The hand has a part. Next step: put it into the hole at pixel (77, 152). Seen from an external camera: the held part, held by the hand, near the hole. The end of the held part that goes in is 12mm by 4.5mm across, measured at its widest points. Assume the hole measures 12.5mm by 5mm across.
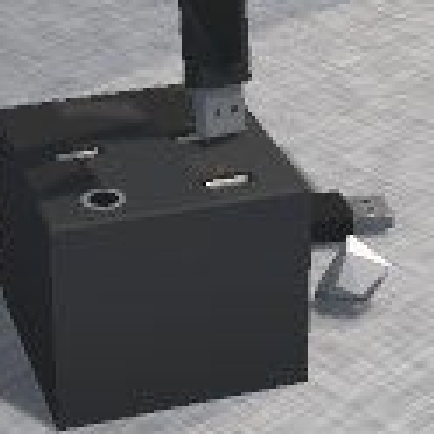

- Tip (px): (221, 133)
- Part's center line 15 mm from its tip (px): (217, 71)
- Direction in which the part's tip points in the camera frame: [0.06, 0.99, 0.15]
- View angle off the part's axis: 79°
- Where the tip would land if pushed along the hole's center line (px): (221, 140)

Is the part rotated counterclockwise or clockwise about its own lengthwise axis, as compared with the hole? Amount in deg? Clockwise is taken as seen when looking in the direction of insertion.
Unclear from this view: probably between 13° counterclockwise and 46° counterclockwise. I'd look again from closer, or from another side.

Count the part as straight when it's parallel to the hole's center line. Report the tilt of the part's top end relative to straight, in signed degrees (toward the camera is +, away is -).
-16°

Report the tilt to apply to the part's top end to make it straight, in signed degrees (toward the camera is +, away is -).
+16°

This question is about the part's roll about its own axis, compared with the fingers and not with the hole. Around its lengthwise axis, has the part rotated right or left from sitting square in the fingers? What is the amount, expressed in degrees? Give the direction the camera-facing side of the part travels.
Hard to tell from this view: somewhere between 6° left and 27° right. I'd look again from closer, or from another side.

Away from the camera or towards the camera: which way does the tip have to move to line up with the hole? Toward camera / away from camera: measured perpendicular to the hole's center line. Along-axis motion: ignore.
Towards

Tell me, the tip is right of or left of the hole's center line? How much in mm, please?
Right, 34 mm

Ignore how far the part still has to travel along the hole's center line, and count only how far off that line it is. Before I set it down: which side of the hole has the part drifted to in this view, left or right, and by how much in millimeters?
Right, 34 millimeters
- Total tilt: 16°
